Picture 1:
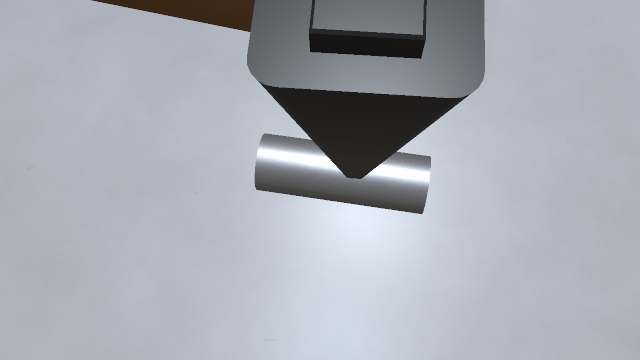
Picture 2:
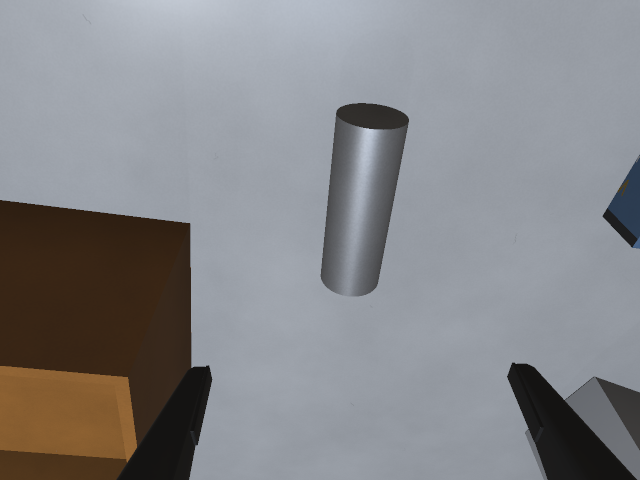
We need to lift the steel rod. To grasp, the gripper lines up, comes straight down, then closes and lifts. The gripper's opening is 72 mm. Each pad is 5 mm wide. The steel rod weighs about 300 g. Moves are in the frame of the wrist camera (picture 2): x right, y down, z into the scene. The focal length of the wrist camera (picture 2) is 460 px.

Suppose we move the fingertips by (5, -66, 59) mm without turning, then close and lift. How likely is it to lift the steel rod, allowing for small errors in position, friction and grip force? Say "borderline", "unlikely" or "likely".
likely

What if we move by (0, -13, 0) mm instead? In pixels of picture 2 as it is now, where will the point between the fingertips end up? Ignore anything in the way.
(360, 316)

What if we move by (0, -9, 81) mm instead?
(343, 293)
